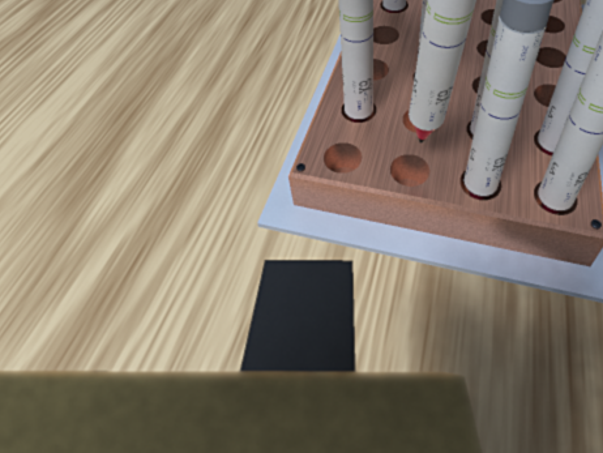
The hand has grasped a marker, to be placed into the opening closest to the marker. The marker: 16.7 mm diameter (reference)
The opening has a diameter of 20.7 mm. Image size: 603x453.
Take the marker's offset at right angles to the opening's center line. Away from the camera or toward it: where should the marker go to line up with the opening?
Toward it
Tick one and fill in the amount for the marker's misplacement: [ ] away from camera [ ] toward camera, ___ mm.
Away from camera, 5.6 mm
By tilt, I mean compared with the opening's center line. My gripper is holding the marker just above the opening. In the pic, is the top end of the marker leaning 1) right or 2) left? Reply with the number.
1
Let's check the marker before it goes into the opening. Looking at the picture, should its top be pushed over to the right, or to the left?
Left
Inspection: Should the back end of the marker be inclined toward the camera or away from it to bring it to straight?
The back end should be inclined 8° away from the camera.
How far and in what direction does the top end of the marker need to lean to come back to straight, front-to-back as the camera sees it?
8° away from the camera
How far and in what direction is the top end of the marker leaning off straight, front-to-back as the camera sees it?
8° toward the camera
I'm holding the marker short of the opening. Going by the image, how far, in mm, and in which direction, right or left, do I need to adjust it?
4.2 mm, left
